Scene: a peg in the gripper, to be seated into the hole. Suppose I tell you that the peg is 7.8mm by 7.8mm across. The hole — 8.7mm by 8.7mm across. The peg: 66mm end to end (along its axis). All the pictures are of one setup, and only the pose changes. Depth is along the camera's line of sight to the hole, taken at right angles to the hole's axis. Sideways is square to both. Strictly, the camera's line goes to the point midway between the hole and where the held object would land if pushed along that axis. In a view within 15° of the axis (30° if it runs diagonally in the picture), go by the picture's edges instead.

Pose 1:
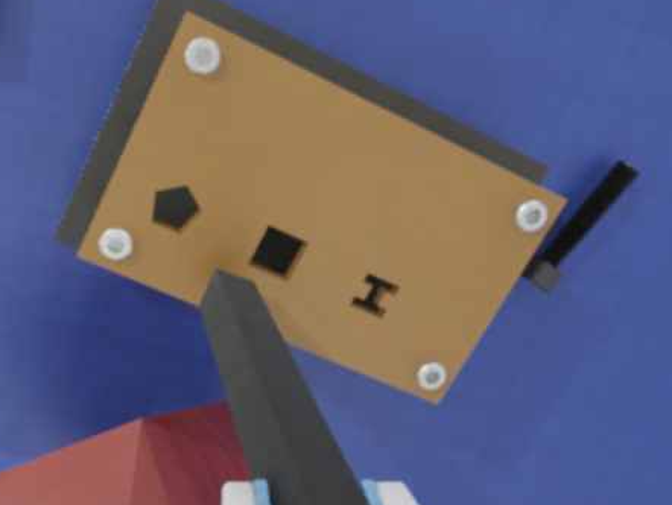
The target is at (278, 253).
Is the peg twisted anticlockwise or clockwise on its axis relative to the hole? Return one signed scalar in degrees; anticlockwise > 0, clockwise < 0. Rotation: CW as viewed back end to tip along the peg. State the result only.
3

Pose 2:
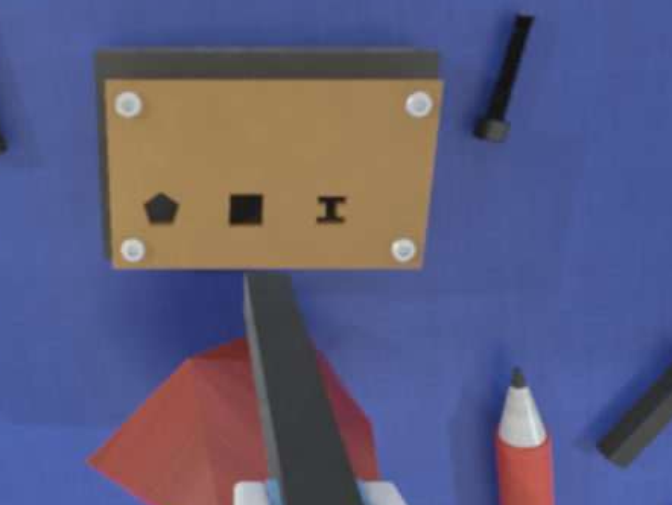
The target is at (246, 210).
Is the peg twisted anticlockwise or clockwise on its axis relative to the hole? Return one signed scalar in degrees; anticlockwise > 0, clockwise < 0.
0

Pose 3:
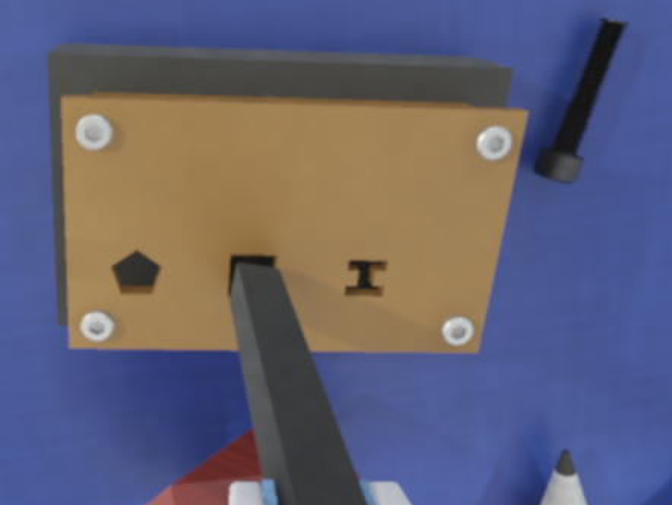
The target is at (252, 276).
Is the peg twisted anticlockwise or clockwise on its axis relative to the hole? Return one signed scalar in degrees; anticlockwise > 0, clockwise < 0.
-8
